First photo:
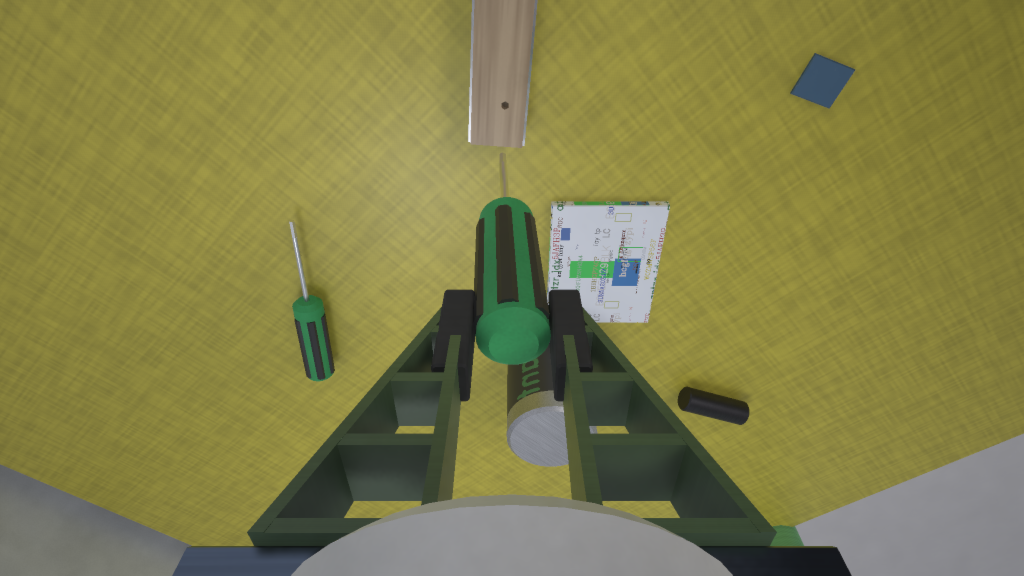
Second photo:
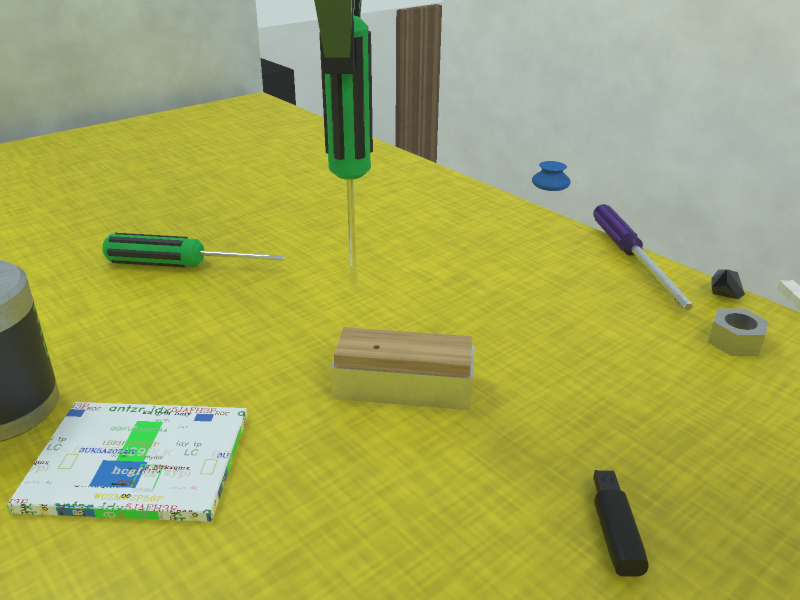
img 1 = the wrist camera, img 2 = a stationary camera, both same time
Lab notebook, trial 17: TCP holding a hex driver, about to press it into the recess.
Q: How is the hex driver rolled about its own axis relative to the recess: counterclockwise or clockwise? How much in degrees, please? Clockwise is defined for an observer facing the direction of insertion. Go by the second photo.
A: Can't tell exactly from this view: probably between 24° clockwise and 10° counterclockwise. A closer look or another angle would help.
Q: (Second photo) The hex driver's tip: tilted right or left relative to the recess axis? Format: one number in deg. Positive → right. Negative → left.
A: 0
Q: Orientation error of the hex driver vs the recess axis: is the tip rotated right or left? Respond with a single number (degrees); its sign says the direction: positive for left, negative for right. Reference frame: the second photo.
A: 0
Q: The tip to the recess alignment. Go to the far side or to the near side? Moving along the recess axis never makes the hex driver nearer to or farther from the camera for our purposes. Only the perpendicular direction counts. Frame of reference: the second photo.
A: Near side
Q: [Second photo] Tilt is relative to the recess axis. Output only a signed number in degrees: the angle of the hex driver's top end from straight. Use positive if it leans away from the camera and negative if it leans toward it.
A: -2
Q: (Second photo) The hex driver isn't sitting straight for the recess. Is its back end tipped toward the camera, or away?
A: Toward
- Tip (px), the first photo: x=502, y=155
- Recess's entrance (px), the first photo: x=505, y=105
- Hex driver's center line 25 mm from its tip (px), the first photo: x=504, y=181
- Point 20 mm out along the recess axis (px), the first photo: x=504, y=119
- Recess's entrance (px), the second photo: x=376, y=346
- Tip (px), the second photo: x=353, y=283
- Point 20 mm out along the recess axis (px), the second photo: x=376, y=311
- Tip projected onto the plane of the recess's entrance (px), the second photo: x=355, y=345
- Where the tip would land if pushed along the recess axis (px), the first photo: x=503, y=128
